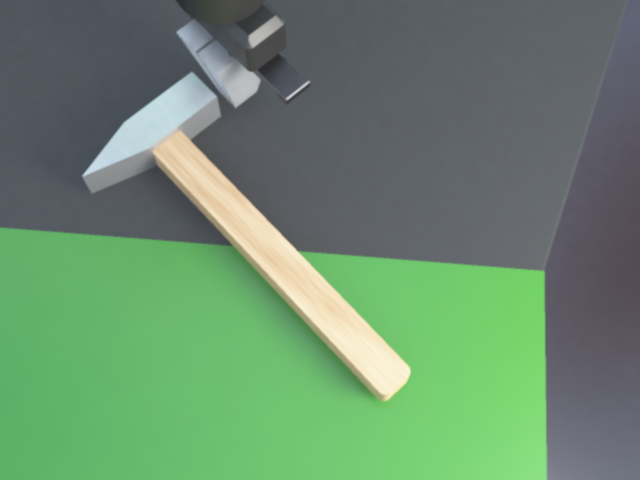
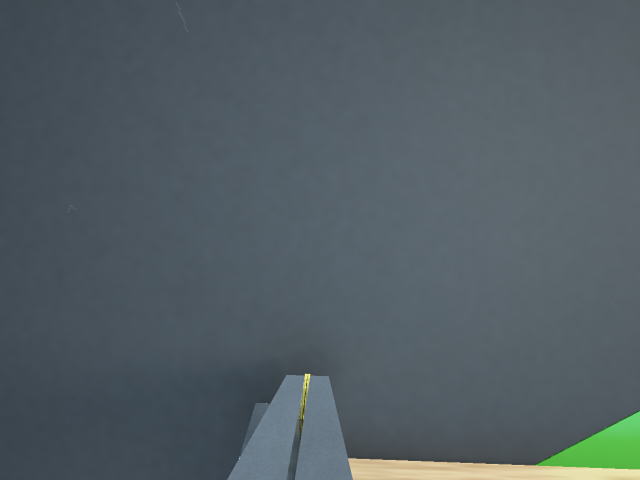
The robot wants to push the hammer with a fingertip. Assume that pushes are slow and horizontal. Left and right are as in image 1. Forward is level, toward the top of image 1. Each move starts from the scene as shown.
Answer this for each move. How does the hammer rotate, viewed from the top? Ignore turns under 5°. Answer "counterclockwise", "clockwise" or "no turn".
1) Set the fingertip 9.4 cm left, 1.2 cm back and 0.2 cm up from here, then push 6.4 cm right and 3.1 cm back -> no turn
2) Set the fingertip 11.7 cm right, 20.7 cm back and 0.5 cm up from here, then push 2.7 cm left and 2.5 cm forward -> no turn
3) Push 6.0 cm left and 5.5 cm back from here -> counterclockwise
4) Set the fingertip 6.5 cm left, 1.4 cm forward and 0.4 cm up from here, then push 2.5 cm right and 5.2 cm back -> no turn
